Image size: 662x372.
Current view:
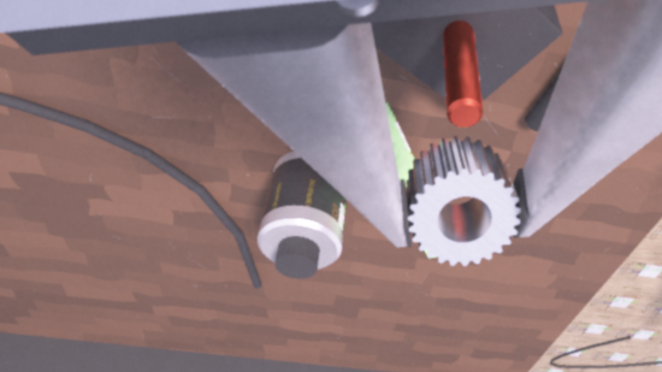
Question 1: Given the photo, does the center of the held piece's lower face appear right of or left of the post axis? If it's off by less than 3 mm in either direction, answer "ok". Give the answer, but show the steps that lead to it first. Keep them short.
Leading end at [456, 183], post at [465, 115]
Gap along the axis ≈ 27.6 mm
Pushed straight on, it lands at [453, 128]
Its miss has a component of 12.9 px left
Scale that way ≈ 2.79 px/mm
Offset = 12.9 / 2.79 = 4.6 mm
Answer: Left
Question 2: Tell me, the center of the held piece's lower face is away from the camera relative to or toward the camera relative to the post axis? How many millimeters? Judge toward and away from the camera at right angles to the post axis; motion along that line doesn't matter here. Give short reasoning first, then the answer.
Leading end at [456, 183], post at [465, 115]
Gap along the axis ≈ 27.6 mm
Pushed straight on, it lands at [453, 128]
Its miss has a component of 11.4 px away from the camera
Scale that way ≈ 2.16 px/mm
Offset = 11.4 / 2.16 = 5.3 mm
Answer: Away, 5.3 mm
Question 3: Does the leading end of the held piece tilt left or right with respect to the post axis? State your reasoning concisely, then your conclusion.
Leading end at [456, 183]
20 mm back along its center line: [463, 213]
If it were straight, that would be at [458, 229]
The difference has a component of 5.5 px right
At about 3.28 px/mm, that's 5.5 / 3.28 = 1.7 mm
Its rear end leans asin(1.7 / 20) = 5° that way, so its leading end points left
Answer: Left
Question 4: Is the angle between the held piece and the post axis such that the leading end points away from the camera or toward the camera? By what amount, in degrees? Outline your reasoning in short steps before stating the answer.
If it were straight, the held piece would be seen about 46° from end-on
It's seen about 28° from end-on
Its rear end leans 46 - 28 = 18° toward the camera, so its leading end points away from the camera
Answer: Away, 18 degrees
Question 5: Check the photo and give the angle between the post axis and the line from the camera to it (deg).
39 degrees
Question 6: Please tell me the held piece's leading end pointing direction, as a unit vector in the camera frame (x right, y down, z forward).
[-0.03, -0.53, 0.84]
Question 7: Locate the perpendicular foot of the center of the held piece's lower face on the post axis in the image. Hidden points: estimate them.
[469, 170]
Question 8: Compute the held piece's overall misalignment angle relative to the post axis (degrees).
19 degrees
